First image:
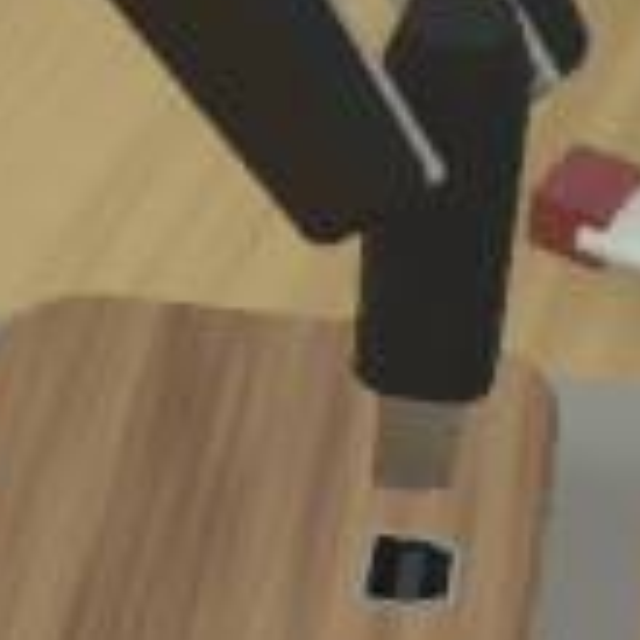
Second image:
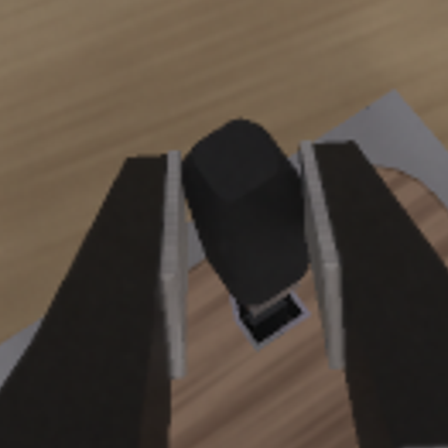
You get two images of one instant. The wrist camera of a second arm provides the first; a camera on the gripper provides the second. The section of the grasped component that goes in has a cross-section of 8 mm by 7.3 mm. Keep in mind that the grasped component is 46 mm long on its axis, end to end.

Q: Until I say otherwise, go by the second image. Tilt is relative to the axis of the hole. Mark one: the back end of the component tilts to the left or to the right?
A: left
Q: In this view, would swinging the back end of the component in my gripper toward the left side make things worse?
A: Yes
